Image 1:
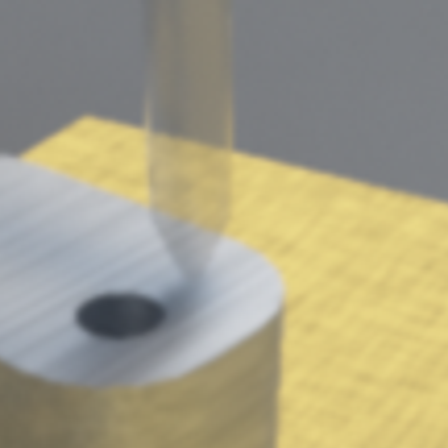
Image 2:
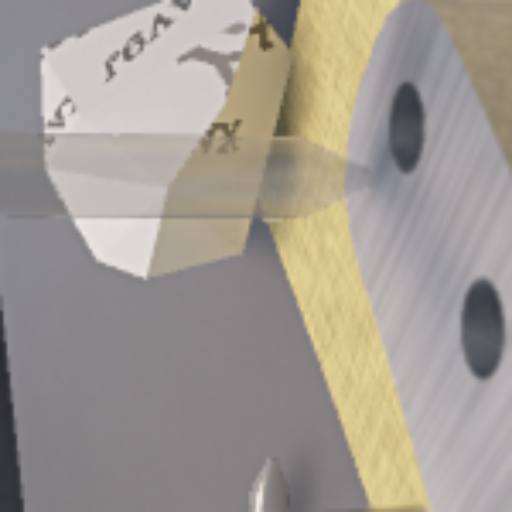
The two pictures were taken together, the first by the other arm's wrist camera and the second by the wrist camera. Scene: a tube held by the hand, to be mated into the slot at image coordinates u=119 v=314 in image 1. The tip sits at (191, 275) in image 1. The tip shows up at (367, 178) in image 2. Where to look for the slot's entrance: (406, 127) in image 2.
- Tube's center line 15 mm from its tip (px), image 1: (189, 142)
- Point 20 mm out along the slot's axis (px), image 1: (114, 129)
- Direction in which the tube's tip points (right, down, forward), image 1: [0.07, 0.91, 0.41]
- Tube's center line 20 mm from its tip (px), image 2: (182, 177)
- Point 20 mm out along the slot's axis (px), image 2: (214, 129)
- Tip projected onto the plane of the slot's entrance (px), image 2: (377, 178)
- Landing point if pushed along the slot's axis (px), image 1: (191, 285)
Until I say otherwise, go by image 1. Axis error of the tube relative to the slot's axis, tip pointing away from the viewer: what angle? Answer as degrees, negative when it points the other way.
1
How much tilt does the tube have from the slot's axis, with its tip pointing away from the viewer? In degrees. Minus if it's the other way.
1
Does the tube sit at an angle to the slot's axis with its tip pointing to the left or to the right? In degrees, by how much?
1° right
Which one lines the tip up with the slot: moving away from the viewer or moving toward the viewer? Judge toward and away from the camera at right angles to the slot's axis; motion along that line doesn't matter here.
Toward
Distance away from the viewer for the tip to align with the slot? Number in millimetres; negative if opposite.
-5.6
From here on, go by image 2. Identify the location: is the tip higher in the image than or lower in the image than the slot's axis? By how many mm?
5.0 mm lower
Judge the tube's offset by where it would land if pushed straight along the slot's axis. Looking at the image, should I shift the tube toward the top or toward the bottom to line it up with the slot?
Shift it toward the top of the image.
